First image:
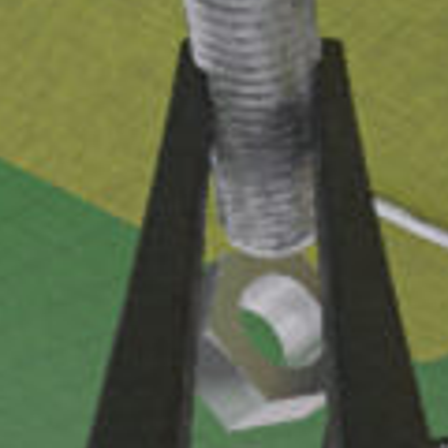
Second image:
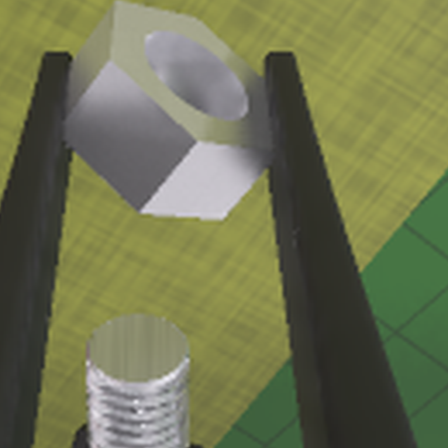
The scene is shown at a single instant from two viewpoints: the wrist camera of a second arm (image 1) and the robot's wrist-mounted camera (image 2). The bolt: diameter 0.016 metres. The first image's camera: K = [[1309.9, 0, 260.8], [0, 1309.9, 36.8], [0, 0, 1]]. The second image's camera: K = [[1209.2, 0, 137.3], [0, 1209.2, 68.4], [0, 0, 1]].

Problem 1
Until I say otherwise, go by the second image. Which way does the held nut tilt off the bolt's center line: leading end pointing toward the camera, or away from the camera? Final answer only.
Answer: away
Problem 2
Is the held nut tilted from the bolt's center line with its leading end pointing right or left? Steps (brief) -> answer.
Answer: Leading end at (141, 145)
10 mm back along its center line: (181, 93)
If it were straight, that would be at (140, 81)
The difference has a component of 41.1 px right
At about 7.61 px/mm, that's 41.1 / 7.61 = 5.4 mm
Its rear end leans asin(5.4 / 10) = 33° that way, so its leading end points left
=> left
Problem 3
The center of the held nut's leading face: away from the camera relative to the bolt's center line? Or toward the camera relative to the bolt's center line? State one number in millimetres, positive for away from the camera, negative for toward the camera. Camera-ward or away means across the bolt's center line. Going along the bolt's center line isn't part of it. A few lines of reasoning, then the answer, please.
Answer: The second image: leading end at (141, 145), bolt at (137, 347)
The first image: leading end at (283, 320), bolt at (273, 212)
Let g be the gap along the axis, d the offset away from the second image's camera, and s the offset to the right in the second image
s ≈ 0.9 mm
In the second image it looks 26.7 mm out along the axis: 0.73 g + 0.69 d = 26.7
In the first image it looks 17.7 mm out along the axis: 0.56 g - 0.79 d - 0.24 s = 17.7
Solving: g = 34.7 mm, d = 1.9 mm
=> 1.9
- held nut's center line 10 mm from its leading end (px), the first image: (254, 343)
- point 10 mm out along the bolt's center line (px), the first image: (277, 250)
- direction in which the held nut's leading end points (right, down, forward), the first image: [0.48, -0.54, -0.69]
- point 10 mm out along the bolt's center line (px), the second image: (136, 295)
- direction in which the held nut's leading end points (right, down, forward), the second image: [-0.53, 0.70, 0.47]
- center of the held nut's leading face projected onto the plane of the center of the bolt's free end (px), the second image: (143, 338)
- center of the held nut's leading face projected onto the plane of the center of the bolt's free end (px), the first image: (269, 200)
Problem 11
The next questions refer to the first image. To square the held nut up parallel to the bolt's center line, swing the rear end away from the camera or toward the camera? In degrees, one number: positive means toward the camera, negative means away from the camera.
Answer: 7
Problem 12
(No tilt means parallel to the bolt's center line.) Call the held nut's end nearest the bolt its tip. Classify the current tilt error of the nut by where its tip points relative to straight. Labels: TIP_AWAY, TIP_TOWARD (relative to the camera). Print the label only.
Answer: TIP_TOWARD
